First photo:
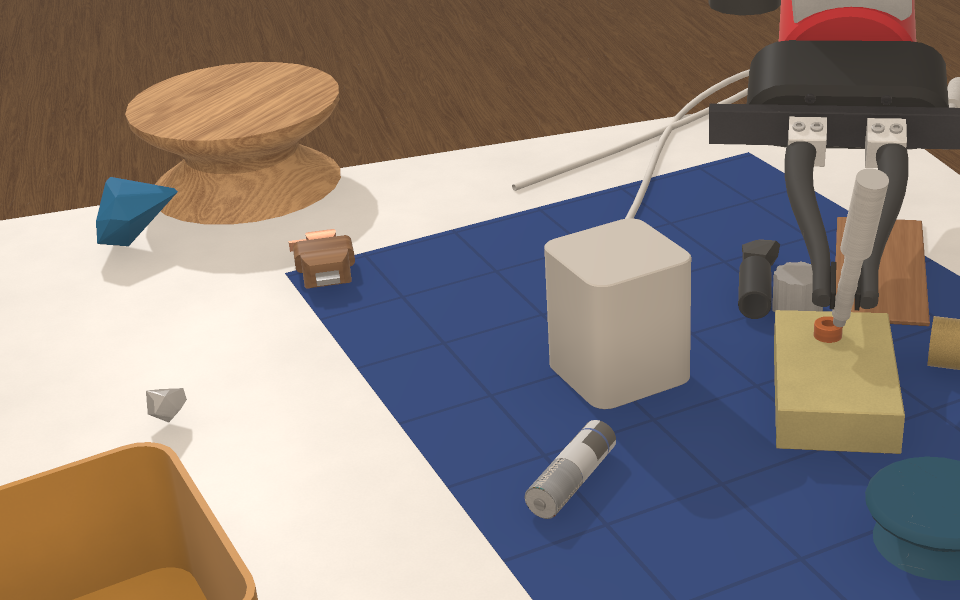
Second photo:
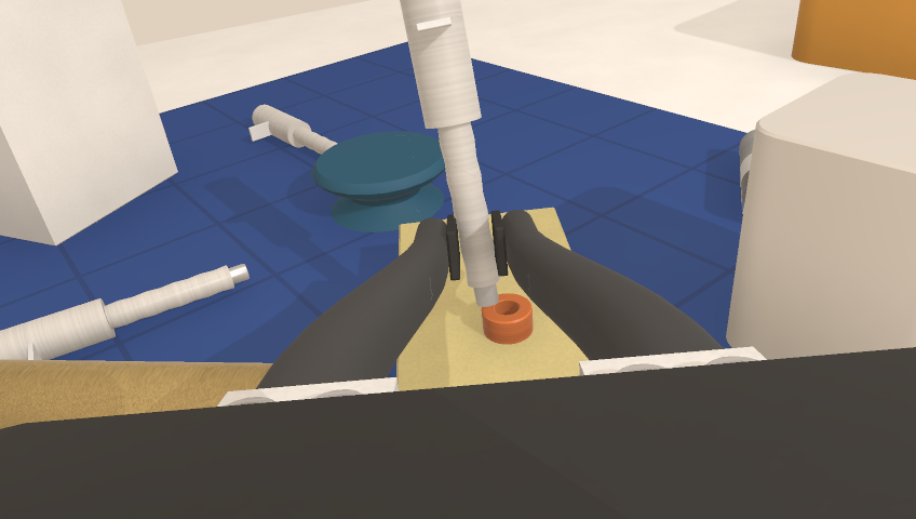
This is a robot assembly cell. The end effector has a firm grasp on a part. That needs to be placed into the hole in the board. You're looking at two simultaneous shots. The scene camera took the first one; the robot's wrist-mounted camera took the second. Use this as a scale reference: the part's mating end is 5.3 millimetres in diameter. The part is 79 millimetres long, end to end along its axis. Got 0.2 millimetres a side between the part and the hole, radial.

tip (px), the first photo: x=839, y=322
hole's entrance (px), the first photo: x=828, y=322
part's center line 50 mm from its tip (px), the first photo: x=859, y=235
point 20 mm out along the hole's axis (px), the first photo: x=831, y=281
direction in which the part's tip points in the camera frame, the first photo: [0.02, 0.70, 0.71]
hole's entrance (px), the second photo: x=506, y=306
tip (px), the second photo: x=487, y=302
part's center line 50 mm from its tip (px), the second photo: x=446, y=85
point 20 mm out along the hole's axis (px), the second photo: x=501, y=232
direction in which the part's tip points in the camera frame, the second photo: [0.19, 0.94, 0.28]
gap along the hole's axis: 0.8 mm
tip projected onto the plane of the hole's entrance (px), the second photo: x=488, y=305
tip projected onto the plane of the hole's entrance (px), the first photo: x=839, y=324
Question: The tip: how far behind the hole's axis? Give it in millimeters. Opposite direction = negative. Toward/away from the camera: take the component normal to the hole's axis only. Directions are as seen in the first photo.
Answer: -0.9
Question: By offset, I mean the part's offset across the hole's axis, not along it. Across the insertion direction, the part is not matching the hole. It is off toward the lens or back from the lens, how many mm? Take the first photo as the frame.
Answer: Toward the lens, 0.9 mm.
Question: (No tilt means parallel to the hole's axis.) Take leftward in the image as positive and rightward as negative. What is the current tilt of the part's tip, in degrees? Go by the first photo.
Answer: 6°
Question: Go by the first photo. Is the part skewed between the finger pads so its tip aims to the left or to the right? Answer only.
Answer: left
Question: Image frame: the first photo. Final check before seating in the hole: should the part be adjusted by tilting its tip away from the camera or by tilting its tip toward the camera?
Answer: It should be adjusted by tilting its tip 15° toward the camera.
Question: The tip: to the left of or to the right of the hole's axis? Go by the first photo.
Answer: right
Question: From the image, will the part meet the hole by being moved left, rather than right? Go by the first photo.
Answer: Yes
